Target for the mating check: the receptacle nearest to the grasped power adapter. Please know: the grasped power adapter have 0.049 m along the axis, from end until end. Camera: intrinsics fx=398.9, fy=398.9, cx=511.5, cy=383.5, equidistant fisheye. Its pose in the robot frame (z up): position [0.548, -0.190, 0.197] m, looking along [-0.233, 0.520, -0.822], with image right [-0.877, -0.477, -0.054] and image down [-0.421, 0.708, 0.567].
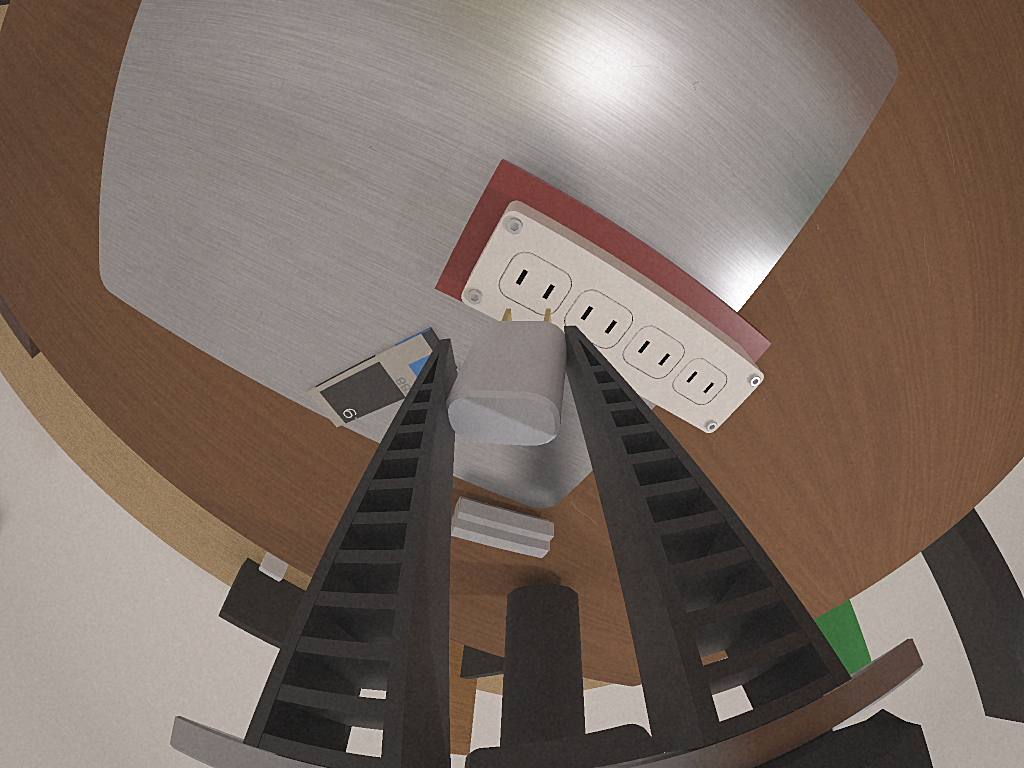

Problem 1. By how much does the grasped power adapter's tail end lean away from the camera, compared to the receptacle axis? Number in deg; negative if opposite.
+3

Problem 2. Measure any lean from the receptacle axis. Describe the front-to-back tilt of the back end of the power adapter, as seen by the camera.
Leaning away from the camera

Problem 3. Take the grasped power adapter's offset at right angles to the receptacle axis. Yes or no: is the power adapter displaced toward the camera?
Yes

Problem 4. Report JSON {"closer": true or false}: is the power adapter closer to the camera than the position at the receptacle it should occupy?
{"closer": true}

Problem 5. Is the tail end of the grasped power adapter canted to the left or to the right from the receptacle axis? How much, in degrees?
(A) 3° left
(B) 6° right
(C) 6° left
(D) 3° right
C

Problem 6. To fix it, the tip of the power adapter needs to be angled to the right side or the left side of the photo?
It needs to be angled to the left side.

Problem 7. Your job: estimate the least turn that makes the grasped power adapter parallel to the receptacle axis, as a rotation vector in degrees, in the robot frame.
[6, -4, 0]

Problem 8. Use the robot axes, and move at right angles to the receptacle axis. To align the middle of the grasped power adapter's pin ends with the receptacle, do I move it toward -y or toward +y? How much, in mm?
+y, 2 mm

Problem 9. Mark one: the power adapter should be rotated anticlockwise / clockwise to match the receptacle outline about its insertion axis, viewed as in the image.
clockwise

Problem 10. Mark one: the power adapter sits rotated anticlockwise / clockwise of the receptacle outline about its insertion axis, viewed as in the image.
anticlockwise

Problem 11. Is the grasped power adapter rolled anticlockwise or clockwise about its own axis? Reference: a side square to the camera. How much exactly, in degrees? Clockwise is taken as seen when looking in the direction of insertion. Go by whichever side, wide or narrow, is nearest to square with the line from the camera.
anticlockwise, 17°

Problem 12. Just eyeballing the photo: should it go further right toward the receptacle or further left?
It should go further right.

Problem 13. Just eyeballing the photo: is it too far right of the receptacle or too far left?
It's too far left.

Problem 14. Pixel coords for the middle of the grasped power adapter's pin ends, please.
(529, 316)

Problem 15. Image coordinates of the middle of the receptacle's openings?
(535, 284)

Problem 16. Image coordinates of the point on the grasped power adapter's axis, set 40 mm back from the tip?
(507, 396)

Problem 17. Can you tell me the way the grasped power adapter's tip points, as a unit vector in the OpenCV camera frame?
[0.16, -0.61, 0.78]

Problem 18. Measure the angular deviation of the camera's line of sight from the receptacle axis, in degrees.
20°

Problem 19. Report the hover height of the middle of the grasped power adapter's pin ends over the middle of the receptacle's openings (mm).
39 mm

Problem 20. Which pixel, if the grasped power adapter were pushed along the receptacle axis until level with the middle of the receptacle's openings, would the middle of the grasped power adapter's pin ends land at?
(530, 276)

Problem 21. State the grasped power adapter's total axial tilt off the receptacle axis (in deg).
7°
